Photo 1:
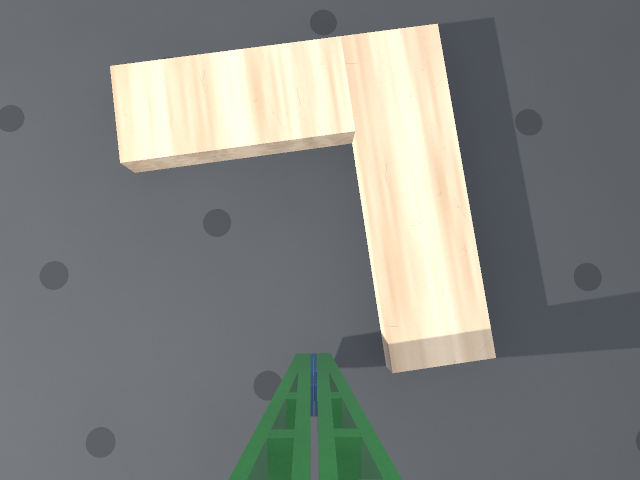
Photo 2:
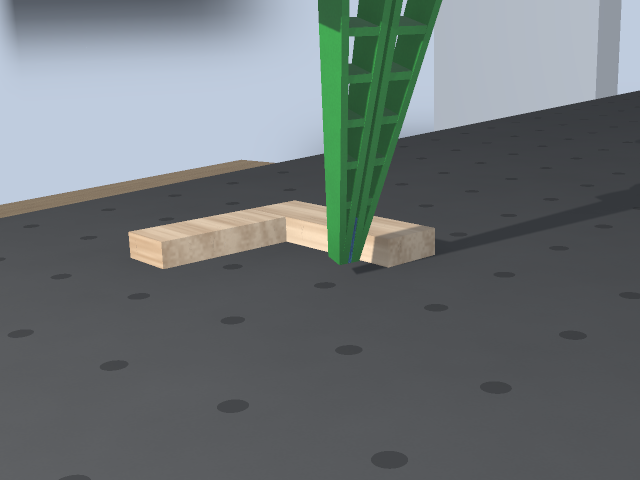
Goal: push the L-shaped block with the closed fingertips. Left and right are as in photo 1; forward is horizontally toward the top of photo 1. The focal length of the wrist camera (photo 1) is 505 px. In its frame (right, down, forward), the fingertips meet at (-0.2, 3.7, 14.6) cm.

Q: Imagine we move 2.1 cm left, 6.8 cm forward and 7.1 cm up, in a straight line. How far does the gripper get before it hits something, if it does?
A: All the way
